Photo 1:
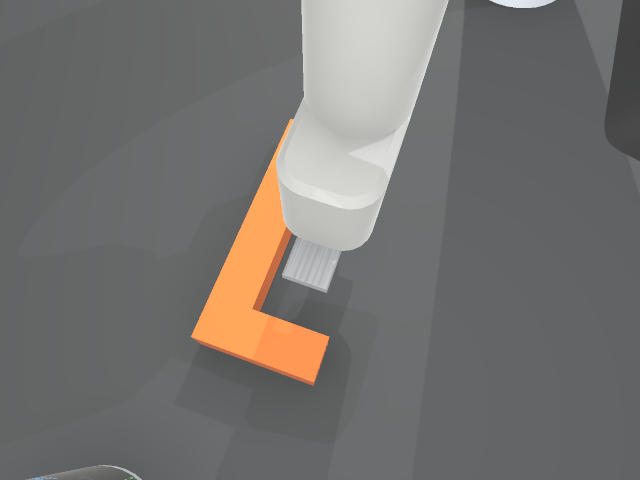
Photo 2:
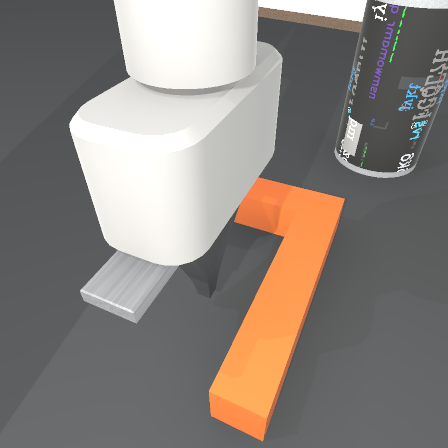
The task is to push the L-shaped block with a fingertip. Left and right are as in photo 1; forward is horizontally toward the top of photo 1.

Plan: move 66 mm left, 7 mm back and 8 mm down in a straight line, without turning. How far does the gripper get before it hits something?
About 25 mm
